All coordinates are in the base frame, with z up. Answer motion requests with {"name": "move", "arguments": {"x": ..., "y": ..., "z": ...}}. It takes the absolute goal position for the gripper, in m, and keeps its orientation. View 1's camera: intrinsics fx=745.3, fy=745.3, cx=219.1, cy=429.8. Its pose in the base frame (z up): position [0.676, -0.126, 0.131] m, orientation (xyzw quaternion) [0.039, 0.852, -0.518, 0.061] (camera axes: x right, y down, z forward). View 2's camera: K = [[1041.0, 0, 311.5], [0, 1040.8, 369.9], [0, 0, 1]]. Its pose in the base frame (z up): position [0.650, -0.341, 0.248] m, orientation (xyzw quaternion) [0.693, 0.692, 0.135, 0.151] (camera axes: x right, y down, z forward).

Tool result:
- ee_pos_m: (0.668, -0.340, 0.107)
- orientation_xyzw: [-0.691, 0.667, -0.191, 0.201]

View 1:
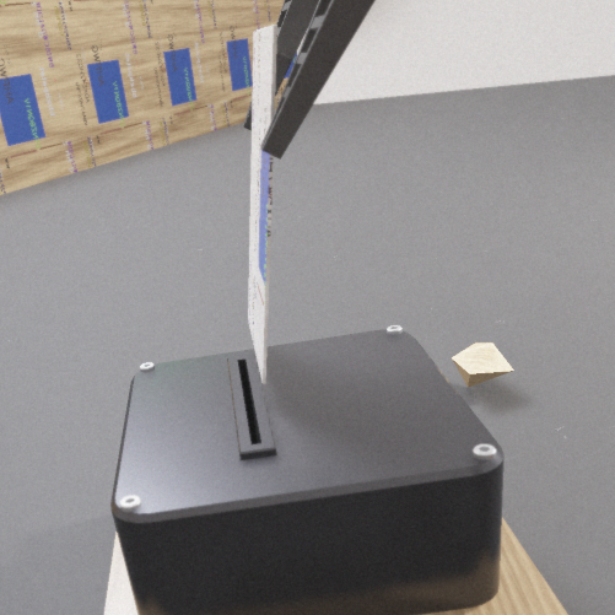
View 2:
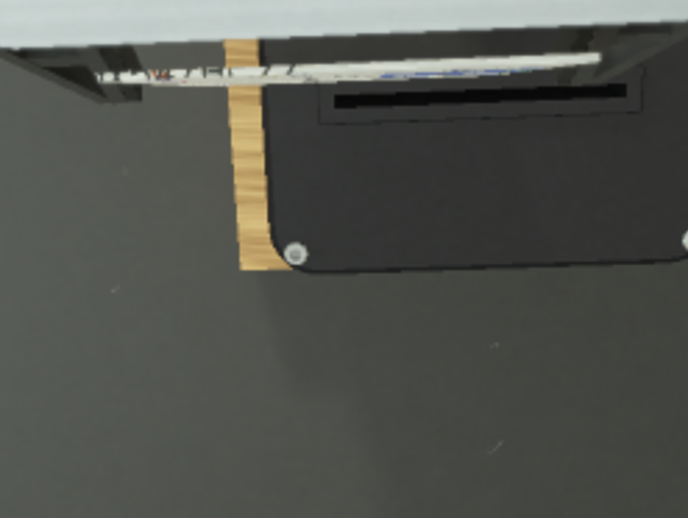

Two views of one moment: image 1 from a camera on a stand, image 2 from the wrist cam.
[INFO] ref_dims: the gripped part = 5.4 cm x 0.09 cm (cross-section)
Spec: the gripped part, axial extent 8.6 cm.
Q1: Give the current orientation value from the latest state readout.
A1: [-0.691, 0.667, -0.191, 0.201]
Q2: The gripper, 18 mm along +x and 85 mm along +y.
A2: {"name": "move", "arguments": {"x": 0.686, "y": -0.255, "z": 0.107}}
